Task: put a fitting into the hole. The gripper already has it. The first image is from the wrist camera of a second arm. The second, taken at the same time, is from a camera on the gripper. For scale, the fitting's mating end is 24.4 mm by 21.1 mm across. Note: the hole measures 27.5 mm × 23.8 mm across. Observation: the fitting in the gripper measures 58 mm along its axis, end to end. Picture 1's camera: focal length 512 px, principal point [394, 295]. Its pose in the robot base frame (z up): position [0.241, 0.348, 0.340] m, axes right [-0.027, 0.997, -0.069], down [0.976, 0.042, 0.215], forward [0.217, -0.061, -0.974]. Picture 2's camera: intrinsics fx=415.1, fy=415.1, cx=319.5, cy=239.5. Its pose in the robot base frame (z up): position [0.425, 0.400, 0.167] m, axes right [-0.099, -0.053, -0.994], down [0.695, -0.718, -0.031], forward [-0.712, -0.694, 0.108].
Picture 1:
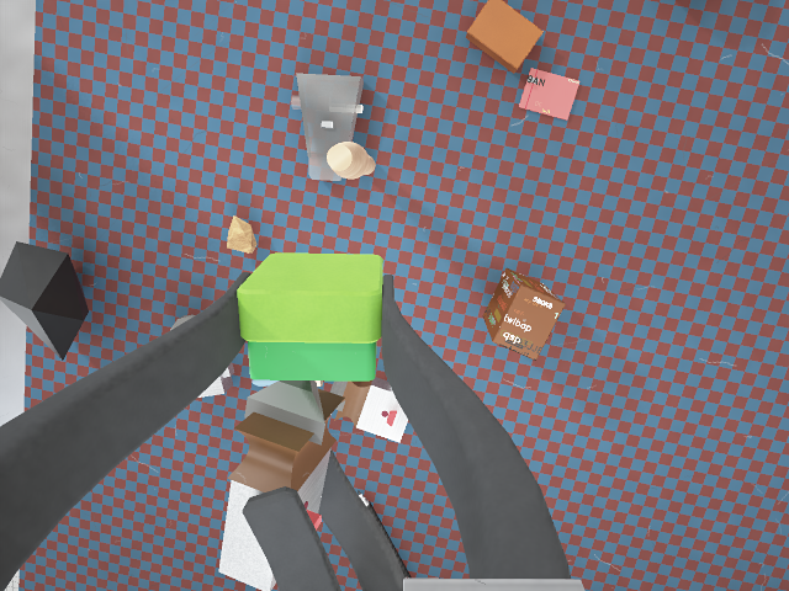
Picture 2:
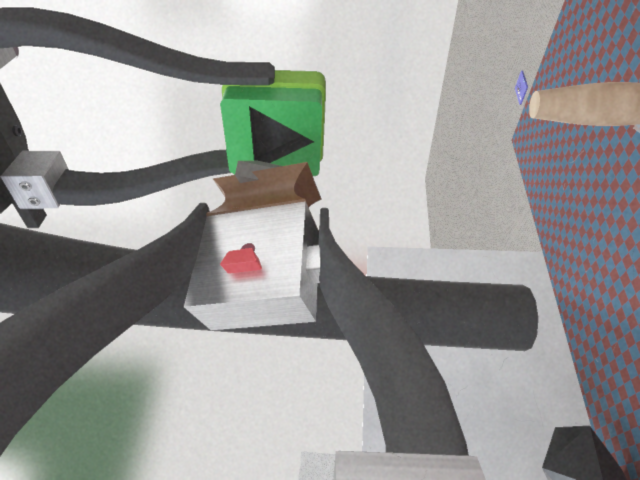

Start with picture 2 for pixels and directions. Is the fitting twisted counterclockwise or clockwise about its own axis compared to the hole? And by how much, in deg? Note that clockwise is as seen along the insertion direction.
counterclockwise, 17°
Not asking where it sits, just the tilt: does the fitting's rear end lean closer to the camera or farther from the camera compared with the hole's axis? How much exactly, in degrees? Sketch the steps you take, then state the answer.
Leading end at [271, 169]
50 mm back along its center line: [254, 288]
If it were straight, that would be at [256, 270]
The difference has a component of 20.6 px farther from the camera
At about 2.21 px/mm, that's 20.6 / 2.21 = 9.3 mm
Its rear end leans asin(9.3 / 50) = 11° that way, so its leading end points closer to the camera
Final answer: farther, 11°
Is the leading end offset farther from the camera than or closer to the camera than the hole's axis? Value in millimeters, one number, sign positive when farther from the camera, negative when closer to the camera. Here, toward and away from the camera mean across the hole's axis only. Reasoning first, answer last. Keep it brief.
Picture 2: leading end at [271, 169], hole at [273, 140]
Picture 1: leading end at [299, 382], hole at [320, 350]
Let g be the gap along the axis, d the offset away from picture 2's camera, and s the offset to the right in picture 2
s ≈ 0.9 mm
In picture 2 it looks 10.5 mm out along the axis: 0.52 g + 0.86 d = 10.5
In picture 1 it looks 8.9 mm out along the axis: 0.91 g + 0.02 d - 0.41 s = 8.9
Solving: g = 10.1 mm, d = 6.1 mm
Final answer: +6.1
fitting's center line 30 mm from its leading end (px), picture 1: [284, 469]
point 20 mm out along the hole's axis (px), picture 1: [322, 412]
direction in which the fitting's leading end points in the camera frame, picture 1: [0.21, -0.94, -0.28]
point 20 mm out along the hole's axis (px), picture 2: [268, 171]
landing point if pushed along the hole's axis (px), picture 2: [273, 154]
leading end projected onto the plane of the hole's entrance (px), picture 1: [298, 350]
